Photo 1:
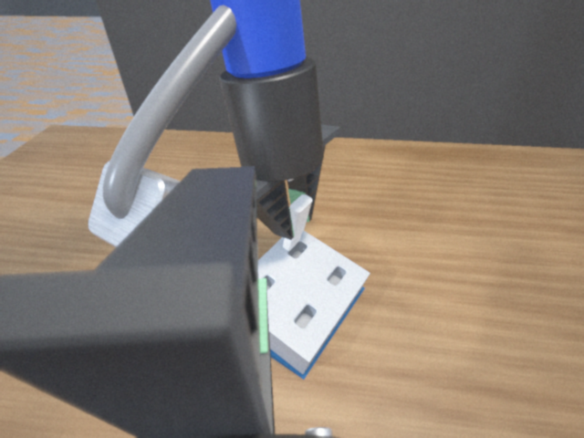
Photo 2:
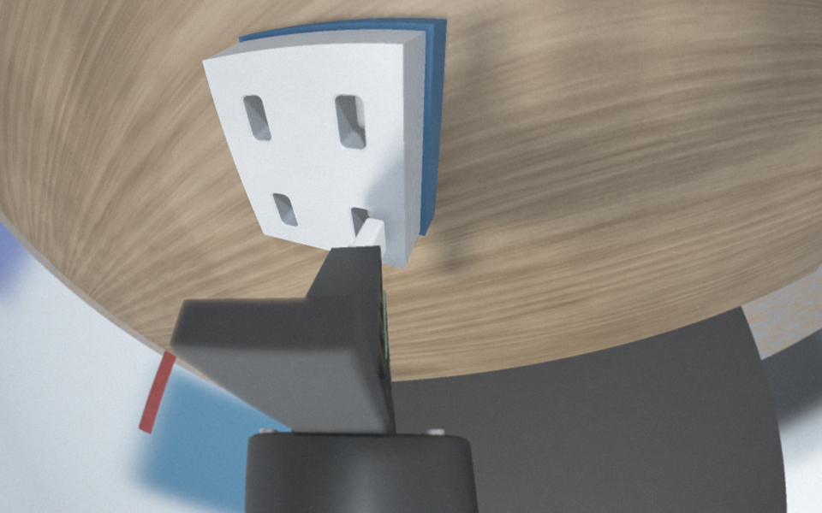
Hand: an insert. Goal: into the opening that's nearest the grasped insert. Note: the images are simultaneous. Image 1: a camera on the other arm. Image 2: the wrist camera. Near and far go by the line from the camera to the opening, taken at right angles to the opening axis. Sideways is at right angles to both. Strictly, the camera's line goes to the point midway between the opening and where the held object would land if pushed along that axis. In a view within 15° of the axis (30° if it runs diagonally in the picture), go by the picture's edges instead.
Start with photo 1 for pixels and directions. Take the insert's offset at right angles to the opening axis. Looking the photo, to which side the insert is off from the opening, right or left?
Left

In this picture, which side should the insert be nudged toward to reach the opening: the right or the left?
It should be nudged toward the right.

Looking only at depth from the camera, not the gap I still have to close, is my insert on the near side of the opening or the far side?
It's on the far side.

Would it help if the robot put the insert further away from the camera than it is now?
No
